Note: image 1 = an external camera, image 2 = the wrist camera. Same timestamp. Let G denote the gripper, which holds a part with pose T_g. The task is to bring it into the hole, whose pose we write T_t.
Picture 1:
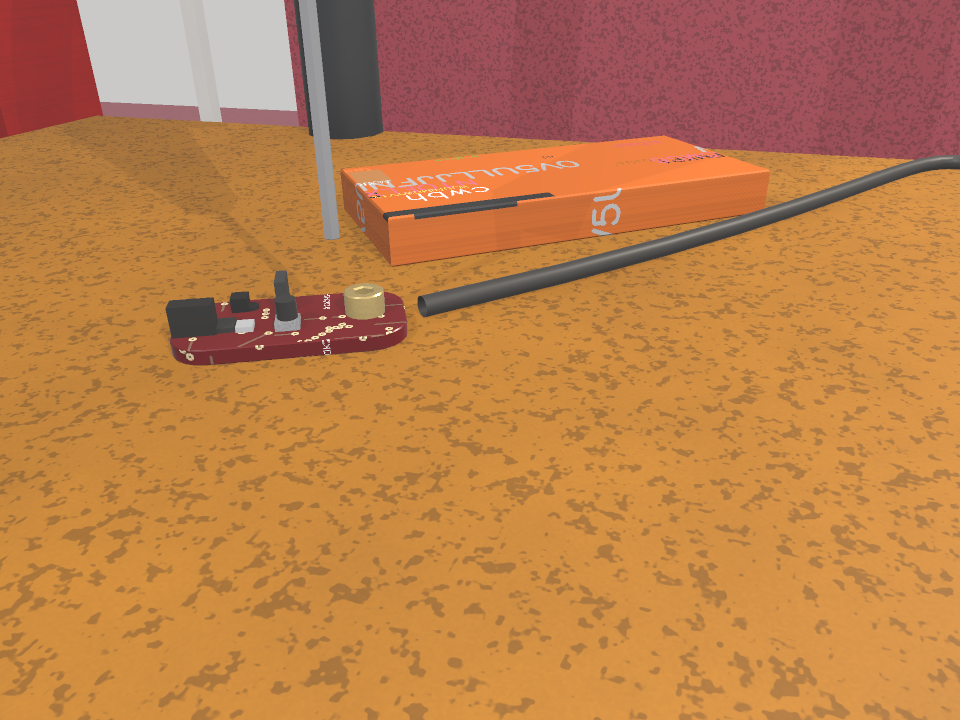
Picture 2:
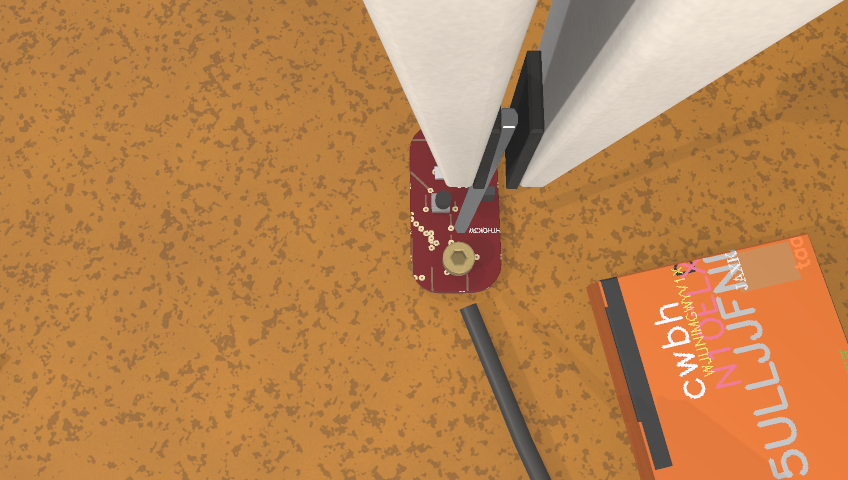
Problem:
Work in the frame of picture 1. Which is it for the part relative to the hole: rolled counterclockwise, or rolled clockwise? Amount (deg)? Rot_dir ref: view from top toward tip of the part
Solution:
Clockwise, 1 degree

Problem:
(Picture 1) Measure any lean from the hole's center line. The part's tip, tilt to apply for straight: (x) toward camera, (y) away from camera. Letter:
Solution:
y

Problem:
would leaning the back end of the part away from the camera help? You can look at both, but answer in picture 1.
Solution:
no
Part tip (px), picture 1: (332, 238)
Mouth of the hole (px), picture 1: (363, 290)
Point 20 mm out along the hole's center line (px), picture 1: (356, 217)
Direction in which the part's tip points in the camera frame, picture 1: [0.02, 0.91, 0.42]
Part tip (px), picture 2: (460, 227)
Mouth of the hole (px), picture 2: (458, 257)
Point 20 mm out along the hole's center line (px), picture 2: (462, 245)
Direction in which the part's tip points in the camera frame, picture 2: [-0.05, 0.21, 0.98]
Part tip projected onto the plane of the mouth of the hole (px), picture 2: (458, 237)
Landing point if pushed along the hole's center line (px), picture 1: (338, 291)

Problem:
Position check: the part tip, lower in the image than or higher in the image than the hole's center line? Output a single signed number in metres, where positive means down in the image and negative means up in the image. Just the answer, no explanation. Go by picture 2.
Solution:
-0.0066

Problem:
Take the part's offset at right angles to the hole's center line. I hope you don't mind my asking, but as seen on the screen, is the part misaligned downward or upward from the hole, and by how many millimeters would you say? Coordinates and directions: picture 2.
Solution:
Upward, 6.6 mm
